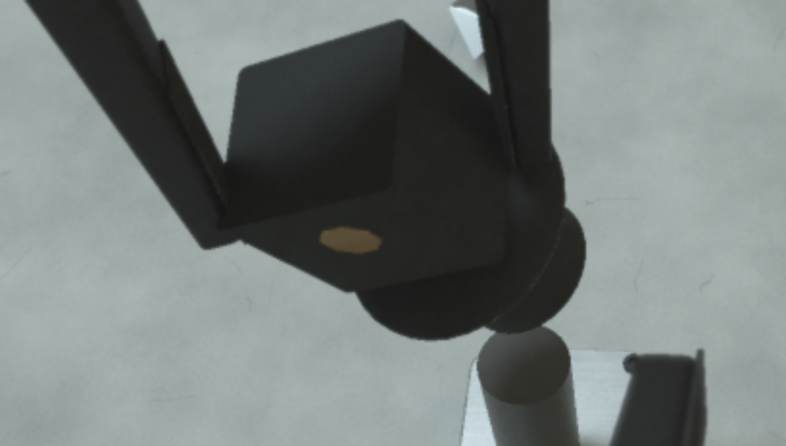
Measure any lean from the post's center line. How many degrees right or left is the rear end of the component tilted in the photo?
28° left.

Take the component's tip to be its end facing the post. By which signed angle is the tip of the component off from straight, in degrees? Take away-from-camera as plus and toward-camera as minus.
+5°

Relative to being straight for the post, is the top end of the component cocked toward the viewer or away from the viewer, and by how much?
Toward the viewer, 5°

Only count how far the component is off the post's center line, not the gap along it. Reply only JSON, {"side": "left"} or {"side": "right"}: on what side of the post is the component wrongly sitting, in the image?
{"side": "right"}

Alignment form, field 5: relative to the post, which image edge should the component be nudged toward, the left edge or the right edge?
Left edge

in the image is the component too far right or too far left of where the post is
too far right

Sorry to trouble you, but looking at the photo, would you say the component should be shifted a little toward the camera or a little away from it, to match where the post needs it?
away
